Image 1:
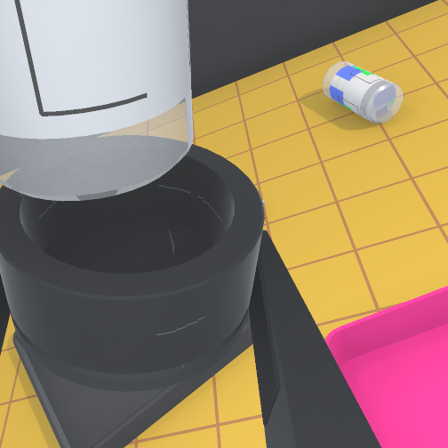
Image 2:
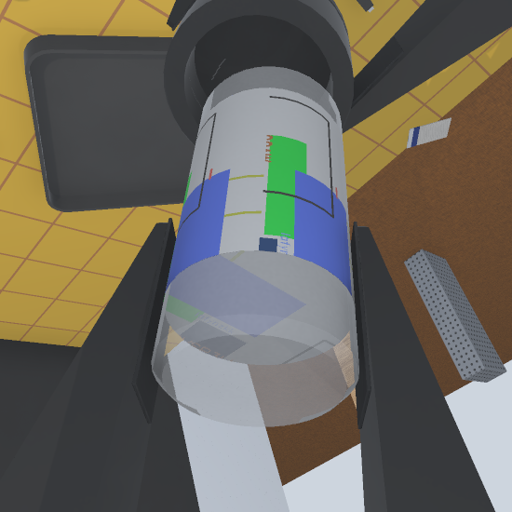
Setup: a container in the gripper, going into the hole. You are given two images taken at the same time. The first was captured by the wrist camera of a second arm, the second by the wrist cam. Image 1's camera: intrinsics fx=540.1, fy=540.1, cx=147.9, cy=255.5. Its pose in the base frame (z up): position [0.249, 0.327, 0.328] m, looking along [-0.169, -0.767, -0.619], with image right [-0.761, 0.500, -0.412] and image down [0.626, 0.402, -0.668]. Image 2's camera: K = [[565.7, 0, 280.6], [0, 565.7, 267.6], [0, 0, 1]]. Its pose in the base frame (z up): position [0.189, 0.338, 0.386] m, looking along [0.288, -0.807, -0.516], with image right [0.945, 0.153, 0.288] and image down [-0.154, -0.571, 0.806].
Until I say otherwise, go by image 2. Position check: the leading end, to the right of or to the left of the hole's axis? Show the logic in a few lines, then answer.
Leading end at [271, 126], hole at [258, 92]
Gap along the axis ≈ 8.5 mm
Pushed straight in, it lands at [273, 109]
Its miss has a component of 17.2 px to the right
Scale that way ≈ 4.06 px/mm
Offset = 17.2 / 4.06 = 4.2 mm
Answer: Right
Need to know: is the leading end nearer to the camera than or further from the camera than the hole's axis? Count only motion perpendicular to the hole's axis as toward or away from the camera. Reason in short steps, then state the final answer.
Image 2: leading end at [271, 126], hole at [258, 92]
Image 1: leading end at [91, 154], hole at [127, 200]
Let g be the gap along the axis, d the offset away from image 2's camera, and s the offset to the right in image 2
s ≈ 4.2 mm
In image 2 it looks 7.0 mm out along the axis: 0.43 g + 0.9 d - 0.03 s = 7.0
In image 1 it looks 7.7 mm out along the axis: 0.81 g + 0.51 d - 0.28 s = 7.7
Solving: g = 8.5 mm, d = 3.8 mm
Answer: Further
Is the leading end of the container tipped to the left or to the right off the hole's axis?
Left
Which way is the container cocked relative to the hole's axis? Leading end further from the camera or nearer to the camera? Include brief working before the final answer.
If it were straight, the container would be seen about 28° from end-on
It's seen about 35° from end-on
Its tail end leans 35 - 28 = 7° further from the camera, so its leading end points nearer to the camera
Answer: Nearer
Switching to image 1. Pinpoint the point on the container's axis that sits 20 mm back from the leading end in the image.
[69, 24]
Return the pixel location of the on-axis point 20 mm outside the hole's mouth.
[123, 89]
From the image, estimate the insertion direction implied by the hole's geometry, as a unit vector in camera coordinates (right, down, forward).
[0.00, 0.75, 0.66]
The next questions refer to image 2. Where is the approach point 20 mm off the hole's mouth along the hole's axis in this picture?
[251, 132]
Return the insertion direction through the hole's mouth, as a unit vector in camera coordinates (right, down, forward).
[0.04, -0.67, 0.74]
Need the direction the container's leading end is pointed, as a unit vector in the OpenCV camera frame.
[0.03, -0.76, 0.65]
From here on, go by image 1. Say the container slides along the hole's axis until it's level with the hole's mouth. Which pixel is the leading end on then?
[95, 197]
